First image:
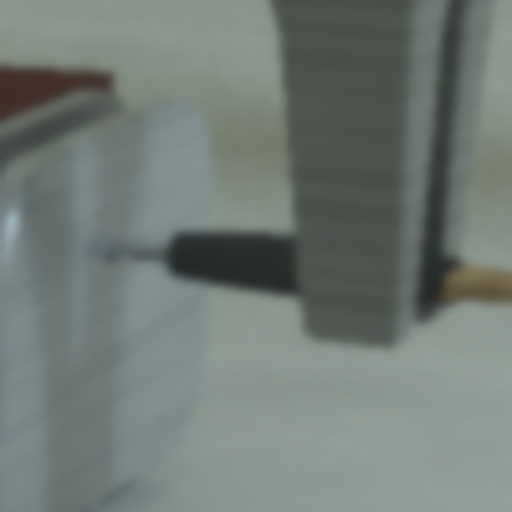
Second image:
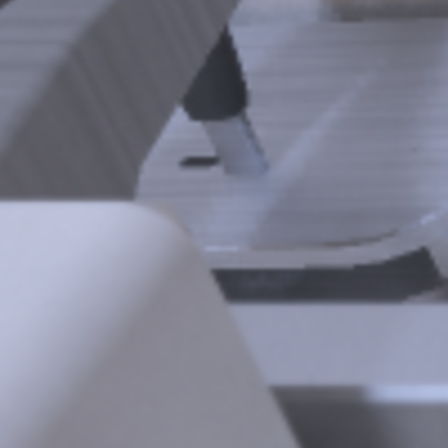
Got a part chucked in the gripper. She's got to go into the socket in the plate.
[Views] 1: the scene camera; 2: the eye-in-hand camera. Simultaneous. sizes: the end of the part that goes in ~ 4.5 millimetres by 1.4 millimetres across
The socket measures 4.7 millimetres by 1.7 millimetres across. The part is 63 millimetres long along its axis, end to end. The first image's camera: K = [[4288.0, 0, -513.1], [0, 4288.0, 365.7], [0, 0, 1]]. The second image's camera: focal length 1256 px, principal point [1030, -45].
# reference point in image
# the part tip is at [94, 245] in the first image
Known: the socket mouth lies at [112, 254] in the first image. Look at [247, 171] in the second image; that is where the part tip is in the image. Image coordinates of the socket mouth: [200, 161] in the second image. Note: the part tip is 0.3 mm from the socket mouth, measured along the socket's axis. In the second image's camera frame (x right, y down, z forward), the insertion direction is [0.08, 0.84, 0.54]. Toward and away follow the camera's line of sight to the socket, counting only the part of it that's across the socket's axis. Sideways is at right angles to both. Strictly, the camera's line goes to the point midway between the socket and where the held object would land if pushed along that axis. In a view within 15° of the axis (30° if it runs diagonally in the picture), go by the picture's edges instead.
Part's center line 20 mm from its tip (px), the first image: [288, 265]
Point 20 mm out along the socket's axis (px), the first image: [308, 270]
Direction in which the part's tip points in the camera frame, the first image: [-0.86, -0.11, 0.49]
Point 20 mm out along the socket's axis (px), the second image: [110, 8]
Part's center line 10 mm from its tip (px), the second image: [214, 96]
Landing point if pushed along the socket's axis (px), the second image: [249, 173]
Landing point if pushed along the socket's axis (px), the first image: [91, 244]

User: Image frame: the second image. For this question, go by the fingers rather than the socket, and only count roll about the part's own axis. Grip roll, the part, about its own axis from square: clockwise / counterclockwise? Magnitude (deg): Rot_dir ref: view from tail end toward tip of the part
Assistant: Can't tell exactly from this view: somewhere between 16° clockwise and 25° counterclockwise. I'd look again from closer, or from another side.

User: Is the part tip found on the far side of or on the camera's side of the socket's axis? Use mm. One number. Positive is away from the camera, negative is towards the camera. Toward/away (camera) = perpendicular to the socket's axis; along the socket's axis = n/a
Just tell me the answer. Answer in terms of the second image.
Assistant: -6.3

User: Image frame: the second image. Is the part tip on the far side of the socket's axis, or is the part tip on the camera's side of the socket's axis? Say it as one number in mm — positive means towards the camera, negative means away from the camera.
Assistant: 6.3

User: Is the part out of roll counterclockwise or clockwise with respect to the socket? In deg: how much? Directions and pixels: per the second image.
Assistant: Unclear from this view: somewhere between 4° clockwise and 38° counterclockwise. A closer look or another angle would help.

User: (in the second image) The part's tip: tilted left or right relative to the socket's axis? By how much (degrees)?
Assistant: 4° left

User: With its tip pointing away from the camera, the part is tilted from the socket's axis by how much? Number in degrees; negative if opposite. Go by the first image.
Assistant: 4

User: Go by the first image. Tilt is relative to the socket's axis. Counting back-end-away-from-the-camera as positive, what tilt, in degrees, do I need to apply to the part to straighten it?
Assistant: 4 degrees
